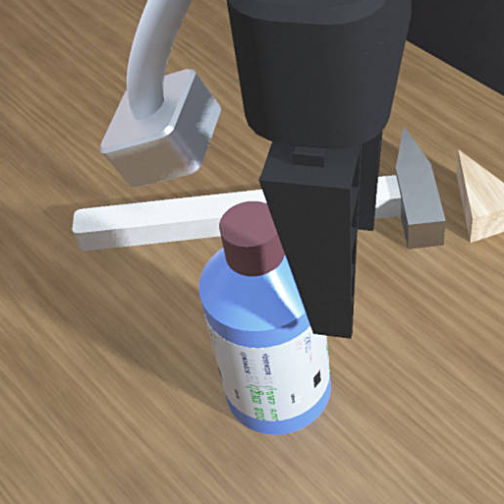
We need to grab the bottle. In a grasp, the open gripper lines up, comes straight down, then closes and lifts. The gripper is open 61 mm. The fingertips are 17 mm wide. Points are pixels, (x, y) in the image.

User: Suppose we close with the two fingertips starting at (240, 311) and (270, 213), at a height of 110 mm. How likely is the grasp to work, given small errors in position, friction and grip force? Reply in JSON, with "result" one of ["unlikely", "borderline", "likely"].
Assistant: {"result": "likely"}
